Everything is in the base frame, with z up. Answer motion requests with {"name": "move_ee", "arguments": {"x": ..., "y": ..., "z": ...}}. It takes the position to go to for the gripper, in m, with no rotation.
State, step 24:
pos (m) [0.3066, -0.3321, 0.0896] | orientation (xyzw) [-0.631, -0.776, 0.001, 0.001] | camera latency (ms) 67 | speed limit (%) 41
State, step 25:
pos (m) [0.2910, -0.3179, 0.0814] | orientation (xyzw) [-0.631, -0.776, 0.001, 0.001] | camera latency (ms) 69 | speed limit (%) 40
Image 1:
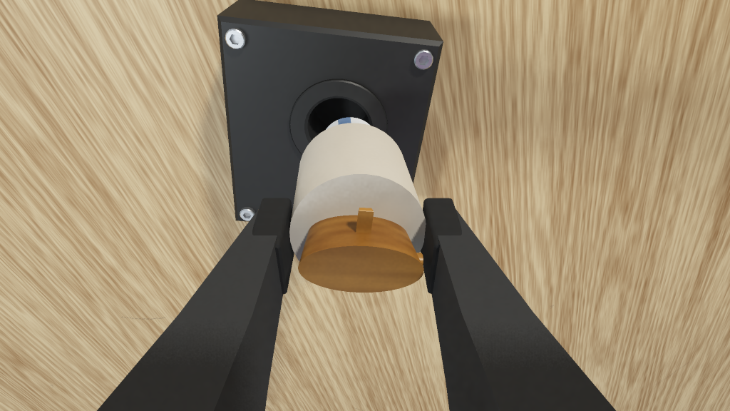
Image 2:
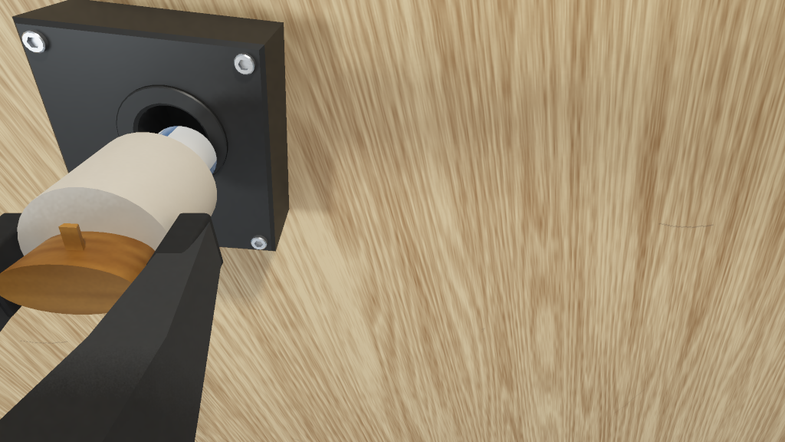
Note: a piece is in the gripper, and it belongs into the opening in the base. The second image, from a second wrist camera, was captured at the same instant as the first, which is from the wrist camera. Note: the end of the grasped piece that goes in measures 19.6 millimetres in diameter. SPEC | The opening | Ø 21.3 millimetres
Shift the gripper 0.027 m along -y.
{"name": "move_ee", "arguments": {"x": 0.2910, "y": -0.3449, "z": 0.0814}}
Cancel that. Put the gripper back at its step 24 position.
{"name": "move_ee", "arguments": {"x": 0.3066, "y": -0.3321, "z": 0.0896}}
